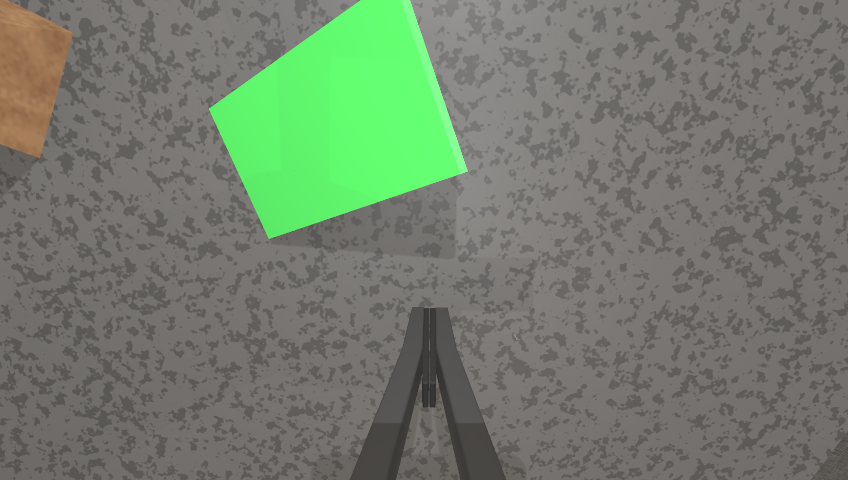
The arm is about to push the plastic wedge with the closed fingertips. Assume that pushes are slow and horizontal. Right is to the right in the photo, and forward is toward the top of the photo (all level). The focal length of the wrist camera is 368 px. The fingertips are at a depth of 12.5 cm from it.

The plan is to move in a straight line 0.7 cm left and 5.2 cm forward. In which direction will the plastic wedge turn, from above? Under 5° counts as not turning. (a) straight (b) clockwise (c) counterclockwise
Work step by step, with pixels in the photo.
The push goes from [429, 319] to [407, 163].
In the photo, it goes mostly up.
The center of mass is at [357, 125].
The push's line passes right of the center of mass.
Pushing up, right of the center of mass, turns it counterclockwise.
Answer: c

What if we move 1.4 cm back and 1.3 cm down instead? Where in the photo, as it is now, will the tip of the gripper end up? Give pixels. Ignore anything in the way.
[429, 339]

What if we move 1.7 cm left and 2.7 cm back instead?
[381, 389]

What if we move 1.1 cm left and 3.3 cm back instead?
[398, 404]

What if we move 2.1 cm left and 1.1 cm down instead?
[373, 306]

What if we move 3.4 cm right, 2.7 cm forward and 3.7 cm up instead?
[579, 276]
